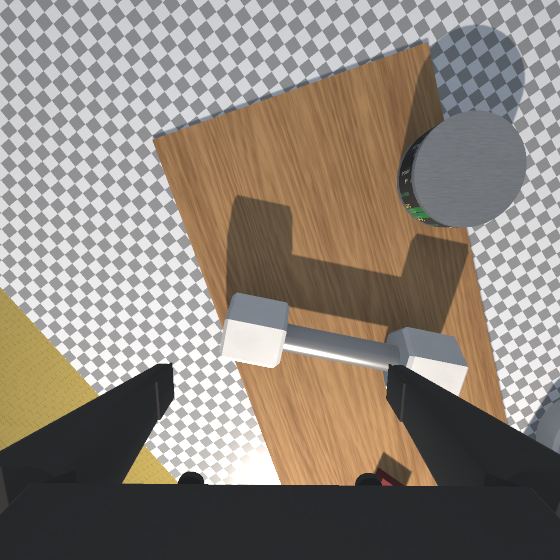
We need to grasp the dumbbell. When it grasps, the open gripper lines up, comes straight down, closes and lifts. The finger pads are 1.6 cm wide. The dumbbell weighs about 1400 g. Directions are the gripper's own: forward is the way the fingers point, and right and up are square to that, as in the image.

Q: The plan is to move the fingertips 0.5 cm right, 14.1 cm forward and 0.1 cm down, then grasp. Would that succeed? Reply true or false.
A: false

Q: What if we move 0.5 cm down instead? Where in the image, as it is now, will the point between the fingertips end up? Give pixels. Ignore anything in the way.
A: (280, 390)

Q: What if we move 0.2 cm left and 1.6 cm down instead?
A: (275, 413)

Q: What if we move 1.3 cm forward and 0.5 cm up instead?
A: (280, 356)

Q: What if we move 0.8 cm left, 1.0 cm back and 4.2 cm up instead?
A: (258, 290)

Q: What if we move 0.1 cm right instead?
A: (281, 380)

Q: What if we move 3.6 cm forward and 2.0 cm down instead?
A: (280, 381)

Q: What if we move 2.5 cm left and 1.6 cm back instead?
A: (214, 403)
